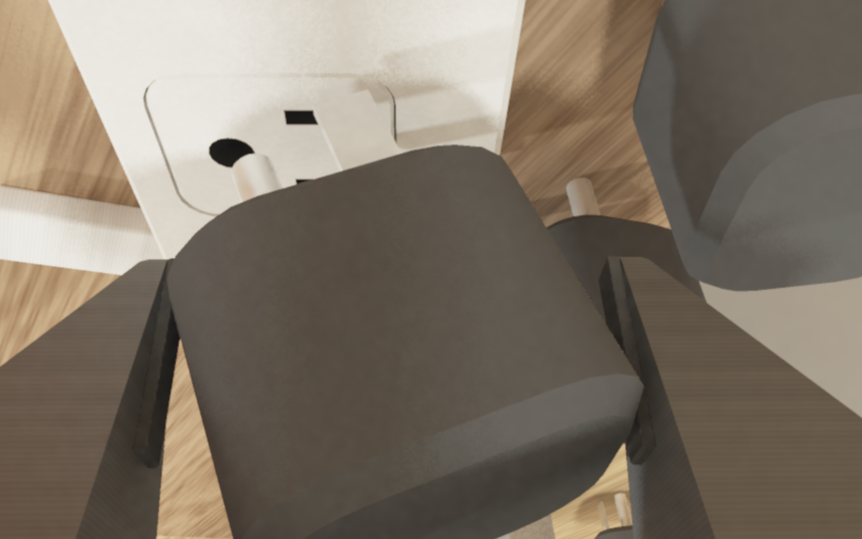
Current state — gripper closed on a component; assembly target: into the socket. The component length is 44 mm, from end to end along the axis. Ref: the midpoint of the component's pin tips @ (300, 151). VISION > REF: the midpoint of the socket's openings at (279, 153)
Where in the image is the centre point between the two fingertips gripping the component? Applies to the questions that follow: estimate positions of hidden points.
(394, 267)
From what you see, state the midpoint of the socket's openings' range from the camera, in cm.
10.0 cm
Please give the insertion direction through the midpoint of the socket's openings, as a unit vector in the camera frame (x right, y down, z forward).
[-0.01, -0.83, 0.56]
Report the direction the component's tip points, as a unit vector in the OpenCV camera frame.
[-0.37, -0.76, 0.53]
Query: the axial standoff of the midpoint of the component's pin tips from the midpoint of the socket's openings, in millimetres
5.1 mm
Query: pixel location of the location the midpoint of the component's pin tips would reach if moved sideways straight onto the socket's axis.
(275, 185)
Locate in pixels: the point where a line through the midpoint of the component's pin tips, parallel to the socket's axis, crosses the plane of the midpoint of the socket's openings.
(303, 118)
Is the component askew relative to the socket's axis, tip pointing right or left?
Left
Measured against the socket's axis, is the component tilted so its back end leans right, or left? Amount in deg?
Right, 20.5°
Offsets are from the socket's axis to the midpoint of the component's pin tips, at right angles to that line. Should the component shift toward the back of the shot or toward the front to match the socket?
Toward the back
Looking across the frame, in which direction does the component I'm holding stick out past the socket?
To the right.
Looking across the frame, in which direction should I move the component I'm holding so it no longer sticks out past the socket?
To the left.
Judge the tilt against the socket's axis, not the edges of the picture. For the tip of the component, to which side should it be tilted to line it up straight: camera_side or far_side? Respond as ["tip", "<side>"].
["tip", "camera_side"]
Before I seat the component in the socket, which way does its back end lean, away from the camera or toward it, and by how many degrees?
Toward the camera, by 4.7 degrees.
